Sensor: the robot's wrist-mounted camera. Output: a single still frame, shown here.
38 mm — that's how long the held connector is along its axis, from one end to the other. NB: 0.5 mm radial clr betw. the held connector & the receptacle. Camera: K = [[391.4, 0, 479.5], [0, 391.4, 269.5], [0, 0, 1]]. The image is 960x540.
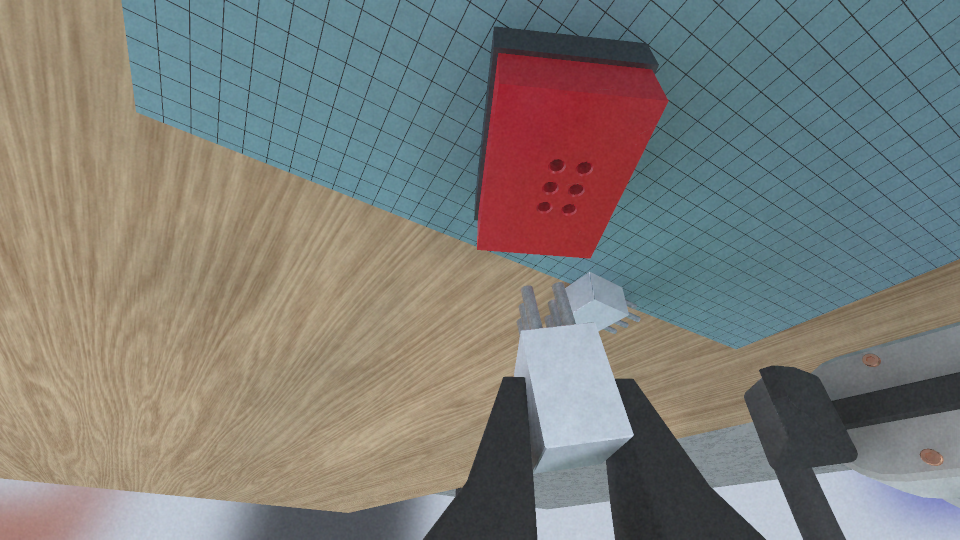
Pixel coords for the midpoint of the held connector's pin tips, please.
(538,304)
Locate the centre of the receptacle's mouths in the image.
(563,189)
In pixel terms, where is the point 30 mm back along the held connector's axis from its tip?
(567,416)
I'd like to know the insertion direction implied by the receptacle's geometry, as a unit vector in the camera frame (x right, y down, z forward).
[0.02, -0.79, 0.62]
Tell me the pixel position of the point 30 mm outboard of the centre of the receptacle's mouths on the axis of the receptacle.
(576,267)
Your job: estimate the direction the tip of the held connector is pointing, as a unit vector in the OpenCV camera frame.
[-0.12, -0.79, 0.60]
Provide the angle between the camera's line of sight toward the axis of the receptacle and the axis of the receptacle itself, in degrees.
41°
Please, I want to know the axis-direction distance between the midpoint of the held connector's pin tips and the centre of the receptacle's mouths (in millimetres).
34.3 mm
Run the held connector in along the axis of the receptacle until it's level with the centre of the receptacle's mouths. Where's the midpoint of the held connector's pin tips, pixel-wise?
(531,215)
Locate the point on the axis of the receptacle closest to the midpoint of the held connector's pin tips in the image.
(578,280)
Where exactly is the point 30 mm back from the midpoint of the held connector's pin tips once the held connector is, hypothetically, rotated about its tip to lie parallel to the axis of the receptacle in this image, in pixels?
(548,417)
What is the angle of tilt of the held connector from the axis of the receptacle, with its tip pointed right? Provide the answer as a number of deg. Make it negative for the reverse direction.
-8
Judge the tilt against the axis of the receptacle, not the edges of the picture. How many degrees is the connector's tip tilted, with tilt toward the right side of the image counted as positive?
-8°
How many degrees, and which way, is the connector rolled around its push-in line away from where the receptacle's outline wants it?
6° counterclockwise.
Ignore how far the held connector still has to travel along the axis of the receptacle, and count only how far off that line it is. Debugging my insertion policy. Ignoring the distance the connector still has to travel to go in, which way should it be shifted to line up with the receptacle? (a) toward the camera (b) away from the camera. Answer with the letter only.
a
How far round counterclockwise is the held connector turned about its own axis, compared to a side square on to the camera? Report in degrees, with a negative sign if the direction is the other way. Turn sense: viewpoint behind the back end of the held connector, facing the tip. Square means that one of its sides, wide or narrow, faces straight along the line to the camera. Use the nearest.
-14
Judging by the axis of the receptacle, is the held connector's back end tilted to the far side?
Yes
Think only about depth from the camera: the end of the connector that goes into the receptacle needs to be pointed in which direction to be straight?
Away from the camera
